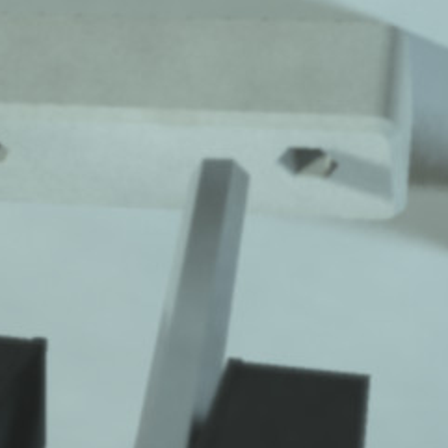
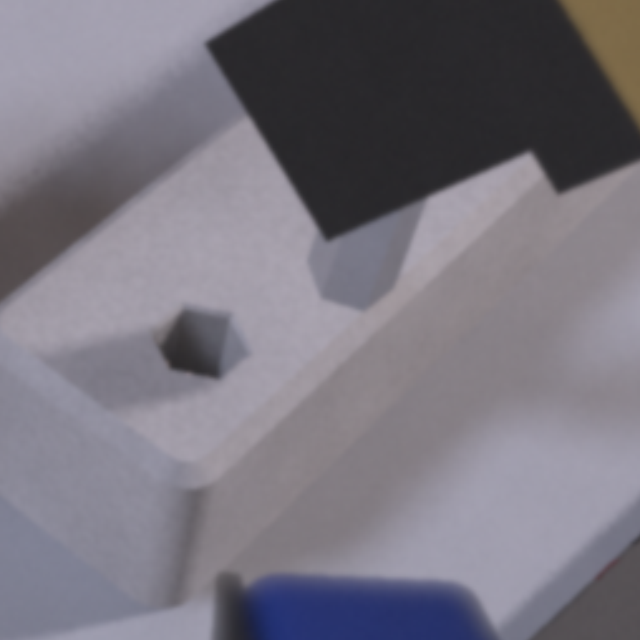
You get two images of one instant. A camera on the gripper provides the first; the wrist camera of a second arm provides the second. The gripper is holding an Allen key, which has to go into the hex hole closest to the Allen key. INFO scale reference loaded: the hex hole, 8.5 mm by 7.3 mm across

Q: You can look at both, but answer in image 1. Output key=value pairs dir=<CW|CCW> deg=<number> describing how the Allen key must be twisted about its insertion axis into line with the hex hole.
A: dir=CCW deg=5

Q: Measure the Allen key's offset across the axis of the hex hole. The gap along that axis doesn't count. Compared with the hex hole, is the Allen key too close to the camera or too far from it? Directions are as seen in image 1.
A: Too close

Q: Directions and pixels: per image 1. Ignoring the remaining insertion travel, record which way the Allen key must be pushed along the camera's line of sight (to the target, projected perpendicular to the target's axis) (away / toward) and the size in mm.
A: Away, 5 mm

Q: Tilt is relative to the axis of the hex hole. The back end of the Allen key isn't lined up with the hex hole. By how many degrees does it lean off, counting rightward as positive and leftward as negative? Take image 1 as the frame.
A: +3°

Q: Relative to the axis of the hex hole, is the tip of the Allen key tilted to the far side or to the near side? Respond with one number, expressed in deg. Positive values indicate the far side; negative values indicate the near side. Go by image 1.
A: 7

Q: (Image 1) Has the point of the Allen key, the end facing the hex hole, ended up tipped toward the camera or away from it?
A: Away from it
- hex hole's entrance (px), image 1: [306, 163]
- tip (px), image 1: [220, 172]
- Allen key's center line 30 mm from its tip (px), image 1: [181, 398]
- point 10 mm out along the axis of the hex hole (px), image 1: [296, 226]
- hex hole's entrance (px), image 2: [201, 340]
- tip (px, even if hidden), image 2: [349, 277]
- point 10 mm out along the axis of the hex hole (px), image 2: [216, 263]
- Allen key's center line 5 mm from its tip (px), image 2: [360, 244]
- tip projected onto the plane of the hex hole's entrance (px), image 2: [336, 330]
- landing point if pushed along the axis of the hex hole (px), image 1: [231, 129]

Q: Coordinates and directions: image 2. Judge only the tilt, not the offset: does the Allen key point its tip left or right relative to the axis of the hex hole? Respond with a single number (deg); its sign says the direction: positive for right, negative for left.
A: -3
